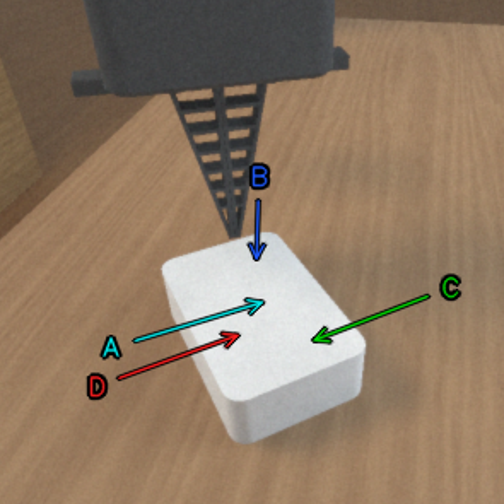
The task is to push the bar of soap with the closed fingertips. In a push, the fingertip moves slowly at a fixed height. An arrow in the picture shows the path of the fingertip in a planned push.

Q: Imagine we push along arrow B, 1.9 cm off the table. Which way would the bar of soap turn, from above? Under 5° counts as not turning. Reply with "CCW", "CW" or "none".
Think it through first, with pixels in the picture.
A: The push goes from (258, 200) to (256, 258).
In the picture, it goes mostly down.
The center of mass is at (257, 324). Projected to the push's height, it's at (256, 311).
The push's line passes through the center of mass.
Pushing down, through the center of mass, slides it with almost no turn.
Answer: none
